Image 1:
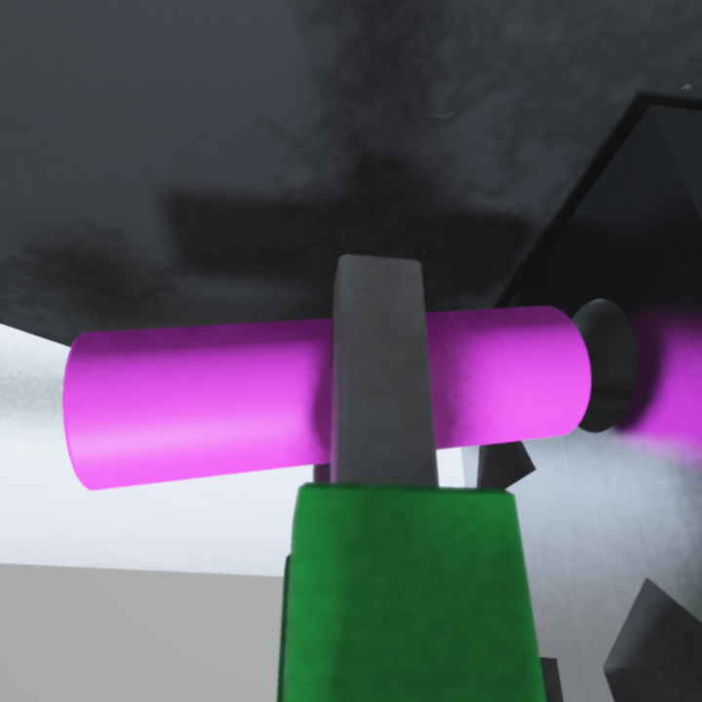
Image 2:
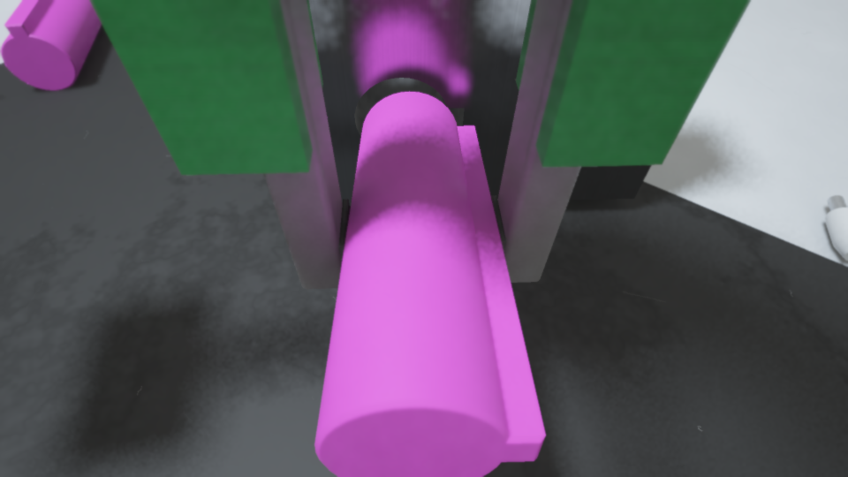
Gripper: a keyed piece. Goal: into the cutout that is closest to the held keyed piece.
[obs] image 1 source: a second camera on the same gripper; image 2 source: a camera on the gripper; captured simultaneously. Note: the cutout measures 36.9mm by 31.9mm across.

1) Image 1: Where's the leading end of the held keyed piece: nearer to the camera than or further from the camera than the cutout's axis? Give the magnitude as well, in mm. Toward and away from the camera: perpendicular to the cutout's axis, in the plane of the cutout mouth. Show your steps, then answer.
Image 1: leading end at [549, 370], cutout at [592, 365]
Image 2: leading end at [410, 136], cutout at [402, 120]
Let g be the gap along the axis, d the offset away from image 1's camera, and s the offset downward in image 1
s ≈ 1.7 mm
In image 1 it looks 9.3 mm out along the axis: 0.85 g + 0.53 d = 9.3
In image 2 it looks 2.5 mm across the axis (right is positive): 0.88 d + 0.48 s = 2.5
Solving: g = 9.7 mm, d = 1.9 mm
So: 1.9 mm further

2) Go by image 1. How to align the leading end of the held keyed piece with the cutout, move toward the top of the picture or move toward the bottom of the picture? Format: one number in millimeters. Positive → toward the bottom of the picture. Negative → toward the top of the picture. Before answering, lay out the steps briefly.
Leading end at [549, 370], cutout at [592, 365]
Gap along the axis ≈ 9.7 mm
Pushed straight in, it lands at [587, 372]
Its miss has a component of 7.2 px toward the bottom of the picture
Scale that way ≈ 4.14 px/mm
Offset = 7.2 / 4.14 = 1.7 mm
So: -1.7

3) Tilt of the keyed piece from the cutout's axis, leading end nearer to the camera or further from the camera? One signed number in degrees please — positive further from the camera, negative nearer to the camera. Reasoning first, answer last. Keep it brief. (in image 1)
If it were straight, the keyed piece would be seen about 62° from end-on
It's seen about 57° from end-on
Its tail end leans 62 - 57 = 5° nearer to the camera, so its leading end points further from the camera
So: 5

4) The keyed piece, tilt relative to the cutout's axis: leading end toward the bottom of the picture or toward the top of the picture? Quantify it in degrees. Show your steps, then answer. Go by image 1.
Leading end at [549, 370]
50 mm back along its center line: [347, 388]
If it were straight, that would be at [344, 357]
The difference has a component of 29.7 px toward the bottom of the picture
At about 4.44 px/mm, that's 29.7 / 4.44 = 6.7 mm
Its tail end leans asin(6.7 / 50) = 8° that way, so its leading end points toward the top of the picture
So: 8 deg up

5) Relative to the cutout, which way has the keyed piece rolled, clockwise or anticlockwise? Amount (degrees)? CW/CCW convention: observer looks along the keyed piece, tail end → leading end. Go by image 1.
0 deg

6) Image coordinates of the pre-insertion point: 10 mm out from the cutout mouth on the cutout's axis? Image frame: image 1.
[553, 363]

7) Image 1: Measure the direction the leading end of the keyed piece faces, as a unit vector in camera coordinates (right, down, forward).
[0.97, -0.07, 0.21]

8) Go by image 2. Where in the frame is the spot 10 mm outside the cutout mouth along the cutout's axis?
[402, 138]

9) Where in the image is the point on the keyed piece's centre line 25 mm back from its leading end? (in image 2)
[410, 179]

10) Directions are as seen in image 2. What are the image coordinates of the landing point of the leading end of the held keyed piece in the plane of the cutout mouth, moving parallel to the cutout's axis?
[409, 118]

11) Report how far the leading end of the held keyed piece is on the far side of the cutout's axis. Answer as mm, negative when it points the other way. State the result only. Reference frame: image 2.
-0.6
